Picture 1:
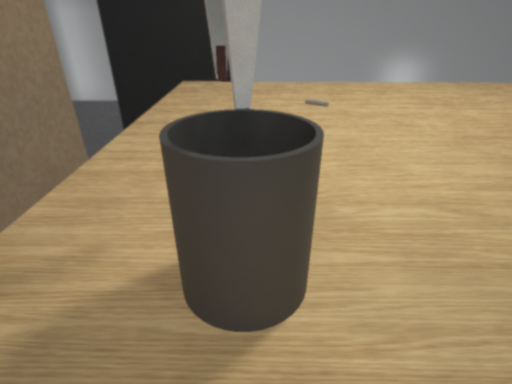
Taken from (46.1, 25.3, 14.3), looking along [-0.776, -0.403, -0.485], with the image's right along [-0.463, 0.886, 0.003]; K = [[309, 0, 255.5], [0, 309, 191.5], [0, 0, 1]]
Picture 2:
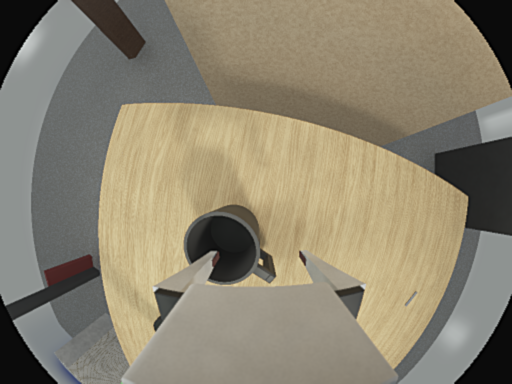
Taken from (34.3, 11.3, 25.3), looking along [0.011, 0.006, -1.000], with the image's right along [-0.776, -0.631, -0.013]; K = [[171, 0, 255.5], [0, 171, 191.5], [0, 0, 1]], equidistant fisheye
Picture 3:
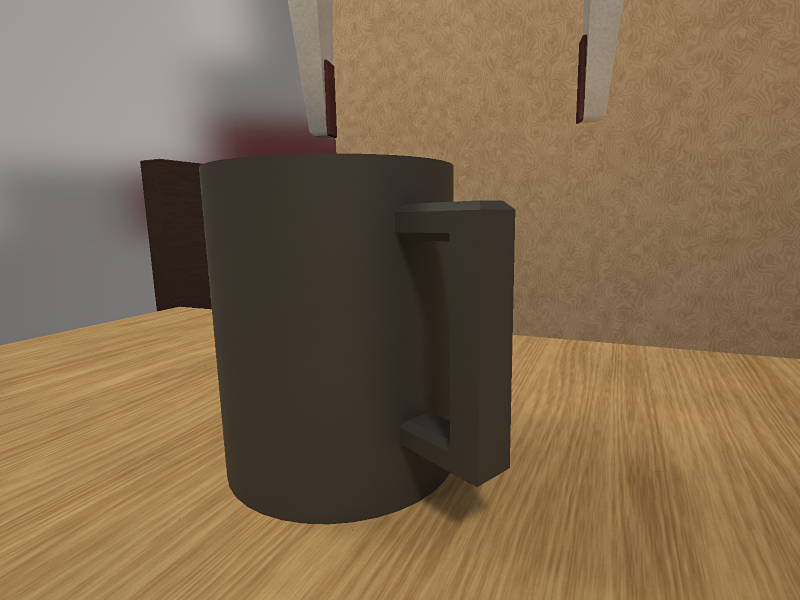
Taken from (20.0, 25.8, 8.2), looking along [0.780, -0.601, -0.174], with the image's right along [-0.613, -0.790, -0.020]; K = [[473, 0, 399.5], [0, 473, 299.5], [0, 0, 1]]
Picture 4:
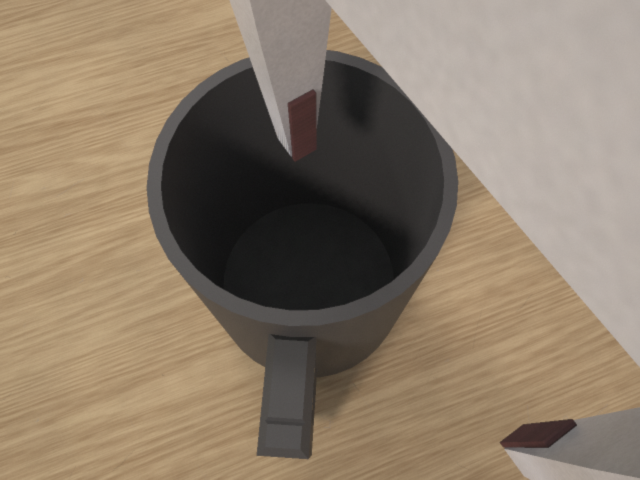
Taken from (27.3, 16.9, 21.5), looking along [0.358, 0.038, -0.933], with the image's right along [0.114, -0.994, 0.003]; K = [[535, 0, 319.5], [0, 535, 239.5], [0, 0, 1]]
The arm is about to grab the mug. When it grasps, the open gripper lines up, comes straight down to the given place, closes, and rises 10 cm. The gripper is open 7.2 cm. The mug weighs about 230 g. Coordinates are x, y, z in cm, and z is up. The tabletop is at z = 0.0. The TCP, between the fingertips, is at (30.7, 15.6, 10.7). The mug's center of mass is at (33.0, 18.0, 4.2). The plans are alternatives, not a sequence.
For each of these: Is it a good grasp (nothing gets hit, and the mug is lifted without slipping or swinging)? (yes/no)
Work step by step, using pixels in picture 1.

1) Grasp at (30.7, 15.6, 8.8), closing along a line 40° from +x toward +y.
Open fingertips: (223, 109) and (241, 145)
Their height above the table: 8.8 cm
Way in: clear.
The fingers overlap it by 0.9 cm from their tips.
Width at the pads: 0.3 cm
Once gripped, the pads press on it head-on.
Weight: about 230 g
Center of mass: (248, 218), 3.2 cm horizontally from the middle of where it's gripped
The pads can hold that.
Answer: yes

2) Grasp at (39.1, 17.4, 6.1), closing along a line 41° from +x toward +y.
Open fingertips: (164, 204) and (158, 323)
Their height above the table: 6.1 cm
Way in: a finger hits the mug at (160, 135).
Answer: no

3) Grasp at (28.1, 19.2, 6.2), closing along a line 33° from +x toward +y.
Open fingertips: (289, 141) and (313, 185)
Their height above the table: 6.2 cm
Way in: a finger hits the mug at (315, 125).
Answer: no
